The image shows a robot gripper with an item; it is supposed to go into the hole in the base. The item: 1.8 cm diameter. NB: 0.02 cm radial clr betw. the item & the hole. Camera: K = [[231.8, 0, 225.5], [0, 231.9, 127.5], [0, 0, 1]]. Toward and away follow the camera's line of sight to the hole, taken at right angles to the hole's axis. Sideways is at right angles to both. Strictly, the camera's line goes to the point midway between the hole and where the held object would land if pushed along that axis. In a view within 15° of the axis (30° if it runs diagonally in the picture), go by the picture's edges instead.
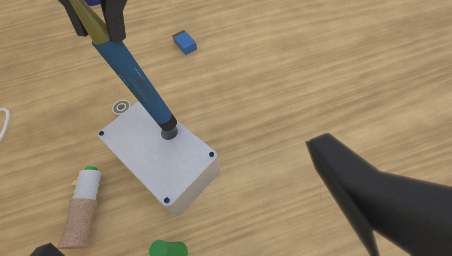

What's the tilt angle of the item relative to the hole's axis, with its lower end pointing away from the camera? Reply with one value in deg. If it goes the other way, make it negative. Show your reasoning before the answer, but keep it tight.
If it were straight, the item would be seen about 36° from end-on
It's seen about 45° from end-on
Its top leans 45 - 36 = 9° further from the camera, so its lower end points nearer to the camera
Answer: -9
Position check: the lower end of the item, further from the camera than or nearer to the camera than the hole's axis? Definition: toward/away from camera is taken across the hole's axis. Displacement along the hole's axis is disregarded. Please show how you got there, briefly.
Lower end at (169, 124), hole at (169, 132)
Gap along the axis ≈ 6.5 mm
Pushed straight in, it lands at (171, 127)
Its miss has a component of 3.1 px further from the camera
Scale that way ≈ 0.77 px/mm
Offset = 3.1 / 0.77 = 4.0 mm
Answer: further
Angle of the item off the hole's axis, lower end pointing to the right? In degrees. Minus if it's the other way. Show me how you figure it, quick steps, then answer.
Lower end at (169, 124)
50 mm back along its center line: (145, 92)
If it were straight, that would be at (153, 94)
The difference has a component of 6.6 px to the left
At about 1.17 px/mm, that's 6.6 / 1.17 = 5.6 mm
Its top leans asin(5.6 / 50) = 6° that way, so its lower end points to the right
Answer: 6
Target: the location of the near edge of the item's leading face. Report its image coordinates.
(171, 129)
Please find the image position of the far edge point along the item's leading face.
(167, 119)
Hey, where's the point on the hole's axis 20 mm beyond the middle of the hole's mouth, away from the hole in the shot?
(163, 122)
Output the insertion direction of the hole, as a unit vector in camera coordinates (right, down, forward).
[0.06, 0.51, 0.86]
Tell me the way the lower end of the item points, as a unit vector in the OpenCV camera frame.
[0.23, 0.56, 0.80]
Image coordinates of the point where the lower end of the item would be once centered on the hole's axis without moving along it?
(167, 129)
